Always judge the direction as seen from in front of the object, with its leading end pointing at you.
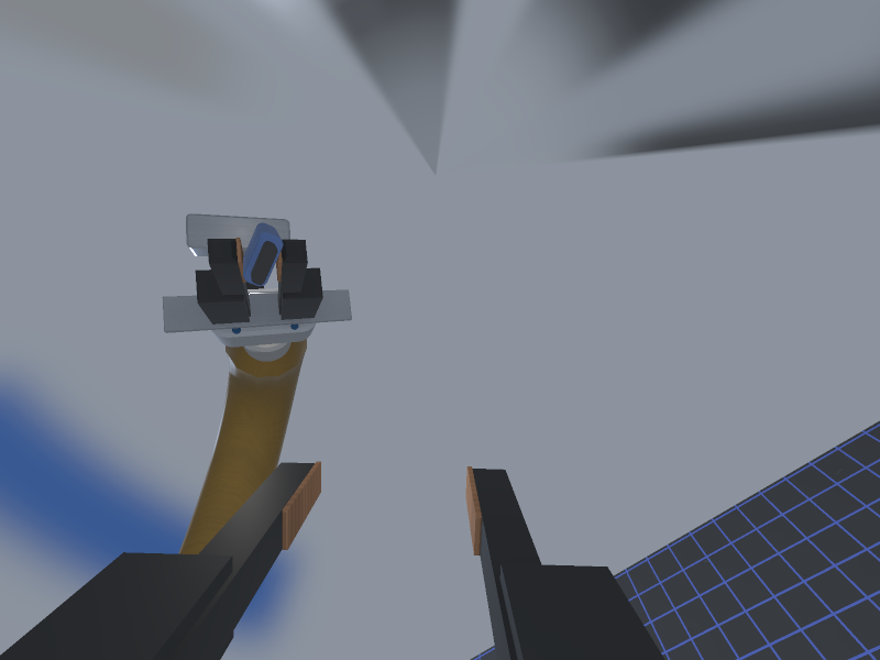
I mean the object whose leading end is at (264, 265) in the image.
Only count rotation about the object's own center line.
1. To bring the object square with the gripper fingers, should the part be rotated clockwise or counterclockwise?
counterclockwise
